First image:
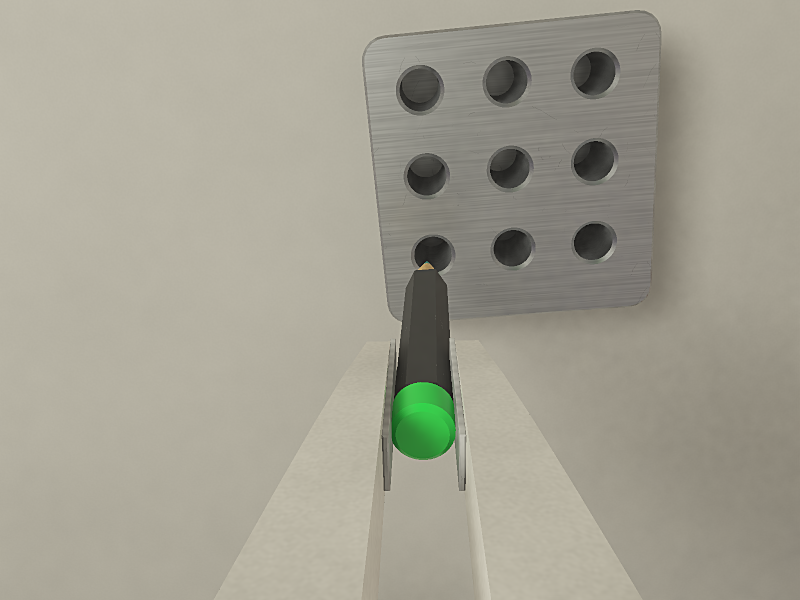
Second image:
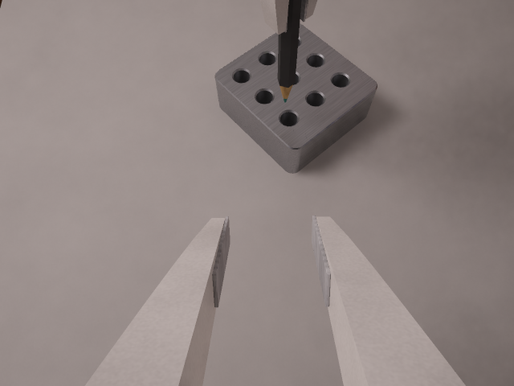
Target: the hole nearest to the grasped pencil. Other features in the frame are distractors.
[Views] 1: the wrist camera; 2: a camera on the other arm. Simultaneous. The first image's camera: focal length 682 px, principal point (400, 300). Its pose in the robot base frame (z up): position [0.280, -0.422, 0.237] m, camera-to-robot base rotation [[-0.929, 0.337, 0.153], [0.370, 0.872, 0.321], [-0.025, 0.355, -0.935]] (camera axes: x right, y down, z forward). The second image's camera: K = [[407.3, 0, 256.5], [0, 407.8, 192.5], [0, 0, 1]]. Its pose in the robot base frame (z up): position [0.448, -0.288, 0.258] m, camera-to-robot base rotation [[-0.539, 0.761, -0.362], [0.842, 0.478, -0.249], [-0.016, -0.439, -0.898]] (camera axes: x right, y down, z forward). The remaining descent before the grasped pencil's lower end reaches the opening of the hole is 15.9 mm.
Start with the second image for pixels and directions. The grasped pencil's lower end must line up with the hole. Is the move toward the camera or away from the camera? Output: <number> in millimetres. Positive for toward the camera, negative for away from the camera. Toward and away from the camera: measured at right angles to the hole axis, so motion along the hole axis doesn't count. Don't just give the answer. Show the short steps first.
The second image: leading end at (285, 101), hole at (289, 118)
The first image: leading end at (426, 263), hole at (433, 255)
Let g be the gap along the axis, d the offset away from the second image's camera, and s the offset to the right in the second image
s ≈ -3.4 mm
In the second image it looks 9.9 mm out along the axis: 0.6 g + 0.8 d + 0.01 s = 9.9
In the first image it looks 2.0 mm out along the axis: 0.29 g - 0.66 d + 0.69 s = 2.0
Solving: g = 16.0 mm, d = 0.4 mm
=> 0.4
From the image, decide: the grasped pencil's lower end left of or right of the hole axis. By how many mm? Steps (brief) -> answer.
Leading end at (285, 101), hole at (289, 118)
Gap along the axis ≈ 15.9 mm
Pushed straight in, it lands at (284, 117)
Its miss has a component of 5.0 px left
Scale that way ≈ 1.49 px/mm
Offset = 5.0 / 1.49 = 3.4 mm
=> Left, 3.4 mm
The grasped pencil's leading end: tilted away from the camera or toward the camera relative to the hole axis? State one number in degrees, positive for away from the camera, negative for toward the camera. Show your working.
Leading end at (285, 101)
50 mm back along its center line: (288, 42)
If it were straight, that would be at (289, 41)
The difference has a component of 0.9 px toward the camera
At about 1.39 px/mm, that's 0.9 / 1.39 = 0.6 mm
Its back end leans asin(0.6 / 50) = 1° that way, so its leading end points away from the camera
=> 1
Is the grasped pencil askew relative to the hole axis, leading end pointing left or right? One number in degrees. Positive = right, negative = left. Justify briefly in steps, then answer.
Leading end at (285, 101)
50 mm back along its center line: (288, 42)
If it were straight, that would be at (289, 41)
The difference has a component of 1.3 px left
At about 1.89 px/mm, that's 1.3 / 1.89 = 0.7 mm
Its back end leans asin(0.7 / 50) = 1° that way, so its leading end points right
=> 1
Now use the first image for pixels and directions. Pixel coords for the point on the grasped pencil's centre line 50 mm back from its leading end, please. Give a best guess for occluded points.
(425, 332)
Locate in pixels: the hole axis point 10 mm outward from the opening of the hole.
(433, 265)
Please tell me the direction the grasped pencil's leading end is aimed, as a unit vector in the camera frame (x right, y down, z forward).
[0.04, -0.36, 0.93]
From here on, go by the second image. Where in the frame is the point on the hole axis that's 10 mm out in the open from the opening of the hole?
(289, 108)
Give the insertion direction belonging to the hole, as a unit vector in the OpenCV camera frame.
[0.02, 0.44, 0.90]
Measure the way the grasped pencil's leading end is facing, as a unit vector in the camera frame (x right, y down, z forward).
[0.03, 0.43, 0.90]
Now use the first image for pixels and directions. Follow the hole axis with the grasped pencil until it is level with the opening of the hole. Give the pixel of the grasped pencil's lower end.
(426, 247)
